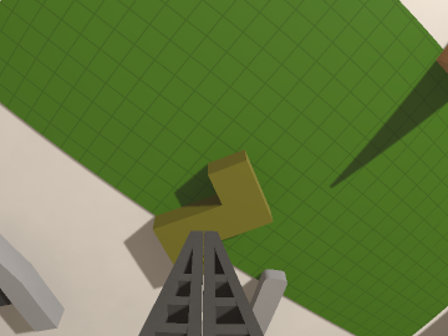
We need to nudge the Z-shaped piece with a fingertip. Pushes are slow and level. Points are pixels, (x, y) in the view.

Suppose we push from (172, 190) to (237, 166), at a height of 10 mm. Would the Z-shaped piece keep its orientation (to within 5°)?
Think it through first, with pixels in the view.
In the view, it goes mostly right.
The center of mass is at (212, 219).
The push's line passes above the center of mass.
Pushing right, above the center of mass, turns it clockwise.
Answer: No
